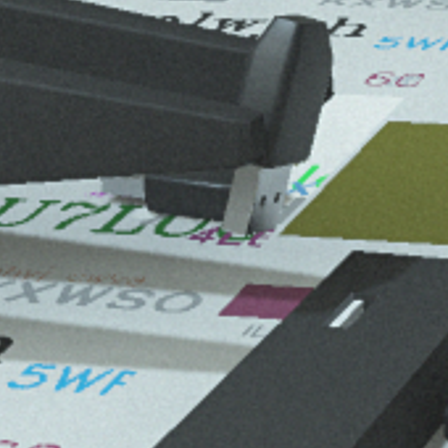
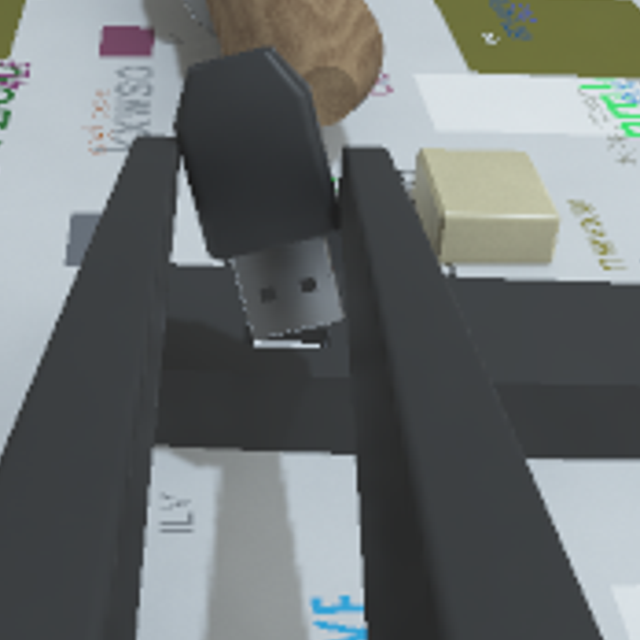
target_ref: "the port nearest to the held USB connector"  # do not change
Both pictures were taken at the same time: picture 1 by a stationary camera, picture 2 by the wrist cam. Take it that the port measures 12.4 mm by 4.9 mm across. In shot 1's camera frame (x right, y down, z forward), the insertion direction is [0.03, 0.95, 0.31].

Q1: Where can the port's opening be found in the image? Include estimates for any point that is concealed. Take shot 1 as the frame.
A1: [350, 309]

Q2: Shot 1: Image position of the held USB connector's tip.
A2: [249, 229]

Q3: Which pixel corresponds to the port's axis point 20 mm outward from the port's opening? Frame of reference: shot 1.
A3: [340, 197]

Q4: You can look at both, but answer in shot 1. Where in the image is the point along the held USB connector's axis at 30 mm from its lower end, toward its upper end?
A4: [293, 52]

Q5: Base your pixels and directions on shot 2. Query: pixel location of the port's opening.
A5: [286, 336]

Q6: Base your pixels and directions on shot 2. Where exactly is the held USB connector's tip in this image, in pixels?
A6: [298, 324]

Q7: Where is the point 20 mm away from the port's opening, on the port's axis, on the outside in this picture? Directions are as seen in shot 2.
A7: [296, 215]

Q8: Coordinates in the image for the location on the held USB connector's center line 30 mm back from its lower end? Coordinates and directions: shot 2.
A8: [240, 101]

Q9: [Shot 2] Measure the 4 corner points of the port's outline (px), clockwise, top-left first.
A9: [244, 325], [328, 329], [330, 348], [243, 344]

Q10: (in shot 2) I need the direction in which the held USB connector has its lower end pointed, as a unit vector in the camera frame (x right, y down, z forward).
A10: [0.25, 0.94, 0.22]

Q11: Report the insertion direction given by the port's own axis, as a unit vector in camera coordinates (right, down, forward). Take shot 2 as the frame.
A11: [-0.05, 0.90, 0.44]

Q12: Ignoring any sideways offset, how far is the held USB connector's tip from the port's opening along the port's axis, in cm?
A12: 1.3 cm

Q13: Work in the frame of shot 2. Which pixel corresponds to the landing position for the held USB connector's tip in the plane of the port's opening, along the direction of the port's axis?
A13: [291, 406]

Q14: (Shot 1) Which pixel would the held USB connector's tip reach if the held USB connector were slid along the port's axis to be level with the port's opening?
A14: [257, 301]

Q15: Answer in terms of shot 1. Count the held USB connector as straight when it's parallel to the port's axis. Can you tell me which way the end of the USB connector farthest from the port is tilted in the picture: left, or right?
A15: Right

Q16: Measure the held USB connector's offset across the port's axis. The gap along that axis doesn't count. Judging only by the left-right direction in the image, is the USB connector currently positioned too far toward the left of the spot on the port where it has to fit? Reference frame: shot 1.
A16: Yes

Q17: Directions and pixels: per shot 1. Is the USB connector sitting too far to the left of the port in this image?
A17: Yes

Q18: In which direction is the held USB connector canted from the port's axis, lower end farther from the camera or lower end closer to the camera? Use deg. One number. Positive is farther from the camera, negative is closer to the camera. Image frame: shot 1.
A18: -10

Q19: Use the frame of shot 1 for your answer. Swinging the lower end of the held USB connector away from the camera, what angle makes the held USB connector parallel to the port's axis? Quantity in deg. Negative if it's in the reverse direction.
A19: +10

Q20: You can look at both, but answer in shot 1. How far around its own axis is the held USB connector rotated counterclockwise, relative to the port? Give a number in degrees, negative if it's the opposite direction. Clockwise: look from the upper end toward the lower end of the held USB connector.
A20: 0

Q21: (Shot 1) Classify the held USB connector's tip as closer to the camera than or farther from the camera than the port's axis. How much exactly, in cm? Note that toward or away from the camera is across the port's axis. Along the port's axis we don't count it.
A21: Farther, 0.8 cm
